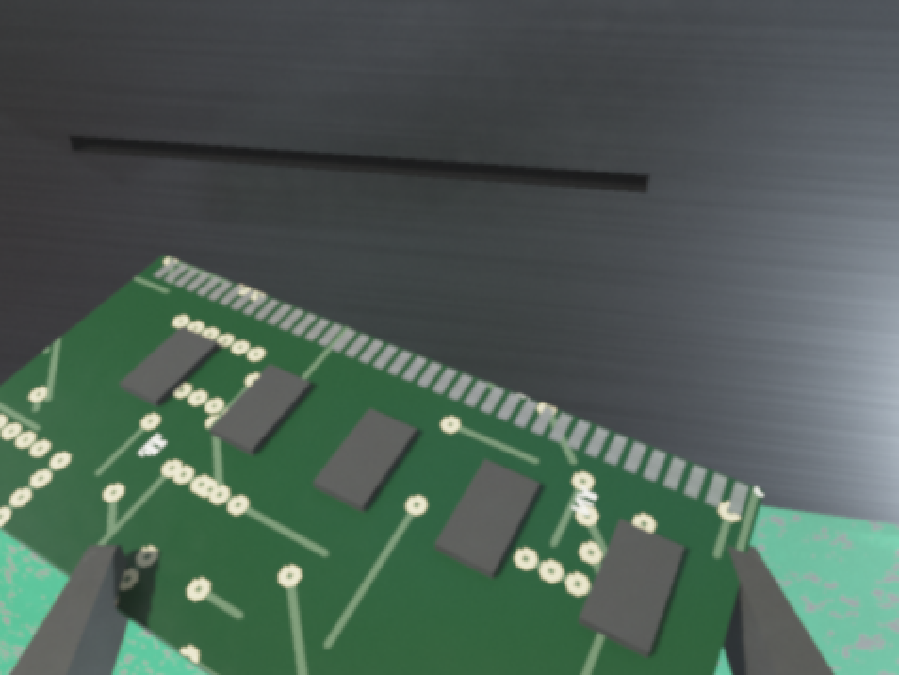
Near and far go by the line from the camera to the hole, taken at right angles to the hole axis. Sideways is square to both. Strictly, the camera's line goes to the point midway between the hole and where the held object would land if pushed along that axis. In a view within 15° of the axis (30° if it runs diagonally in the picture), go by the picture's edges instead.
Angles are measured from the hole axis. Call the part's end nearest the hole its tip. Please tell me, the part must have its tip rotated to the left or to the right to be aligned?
To the left.
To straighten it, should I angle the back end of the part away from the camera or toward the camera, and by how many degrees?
Toward the camera, 17 degrees
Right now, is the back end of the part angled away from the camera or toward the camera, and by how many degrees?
Away from the camera, 17 degrees
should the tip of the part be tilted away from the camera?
yes
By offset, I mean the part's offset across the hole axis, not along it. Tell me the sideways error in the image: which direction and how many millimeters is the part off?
Right, 18.4 mm
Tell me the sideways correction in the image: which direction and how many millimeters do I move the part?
Left, 18.4 mm
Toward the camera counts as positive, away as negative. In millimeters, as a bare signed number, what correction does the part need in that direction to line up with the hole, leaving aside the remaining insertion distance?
7.8
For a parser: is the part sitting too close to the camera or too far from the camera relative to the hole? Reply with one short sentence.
It is too far from the camera.
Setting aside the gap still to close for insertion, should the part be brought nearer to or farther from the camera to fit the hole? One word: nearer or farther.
nearer
